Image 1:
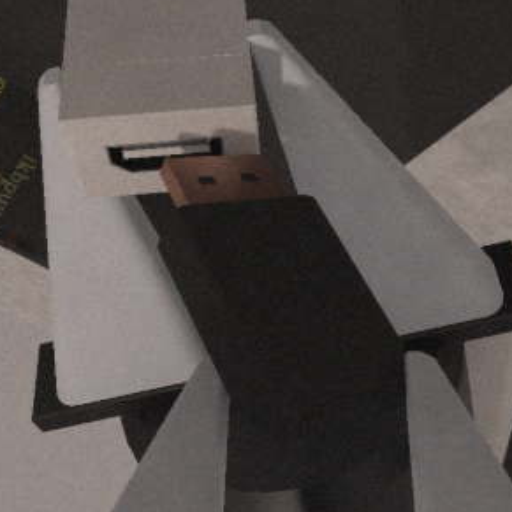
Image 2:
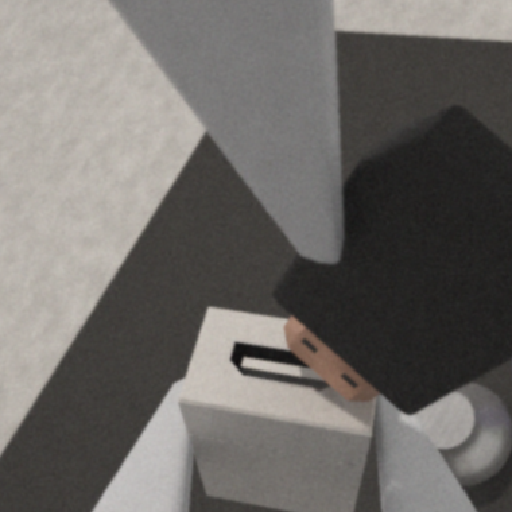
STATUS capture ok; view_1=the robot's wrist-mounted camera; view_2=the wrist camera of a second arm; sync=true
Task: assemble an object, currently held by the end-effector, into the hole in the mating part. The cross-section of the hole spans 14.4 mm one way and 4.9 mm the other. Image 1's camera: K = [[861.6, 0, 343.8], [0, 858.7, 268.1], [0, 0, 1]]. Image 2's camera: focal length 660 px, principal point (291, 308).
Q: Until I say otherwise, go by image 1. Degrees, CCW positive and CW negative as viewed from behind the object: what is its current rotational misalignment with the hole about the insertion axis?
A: -25°
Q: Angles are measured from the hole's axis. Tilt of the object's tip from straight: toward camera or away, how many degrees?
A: Toward, 4°
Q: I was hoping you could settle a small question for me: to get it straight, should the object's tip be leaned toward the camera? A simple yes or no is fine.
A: No
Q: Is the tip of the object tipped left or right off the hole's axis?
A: left
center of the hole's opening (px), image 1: (166, 155)
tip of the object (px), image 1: (208, 166)
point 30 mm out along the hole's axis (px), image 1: (170, 353)
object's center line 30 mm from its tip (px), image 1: (312, 356)
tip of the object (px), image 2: (326, 362)
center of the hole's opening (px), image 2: (284, 366)
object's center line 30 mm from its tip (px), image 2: (454, 244)
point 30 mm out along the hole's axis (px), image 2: (281, 200)
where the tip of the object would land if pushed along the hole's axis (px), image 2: (326, 372)
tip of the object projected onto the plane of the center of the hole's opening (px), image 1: (208, 152)
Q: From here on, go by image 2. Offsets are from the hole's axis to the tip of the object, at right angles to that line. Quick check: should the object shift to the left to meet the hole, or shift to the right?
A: It should shift to the left.
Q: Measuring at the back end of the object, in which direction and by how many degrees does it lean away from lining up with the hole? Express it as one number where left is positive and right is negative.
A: -19°
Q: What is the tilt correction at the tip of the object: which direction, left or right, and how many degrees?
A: Right, 19°
